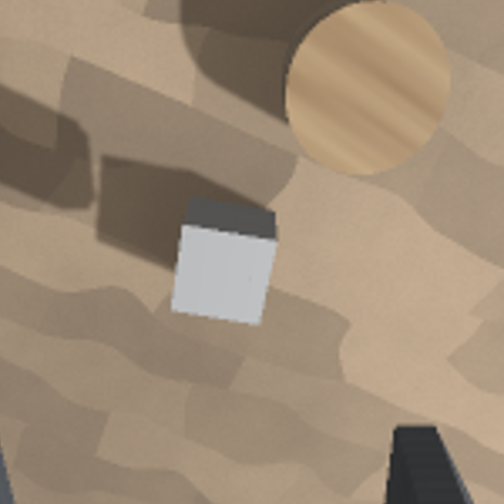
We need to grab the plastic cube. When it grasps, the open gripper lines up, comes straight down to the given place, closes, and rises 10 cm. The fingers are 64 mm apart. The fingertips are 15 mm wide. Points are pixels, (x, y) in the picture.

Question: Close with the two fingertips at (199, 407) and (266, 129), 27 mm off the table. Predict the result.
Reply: The fingers miss it, and close on air.
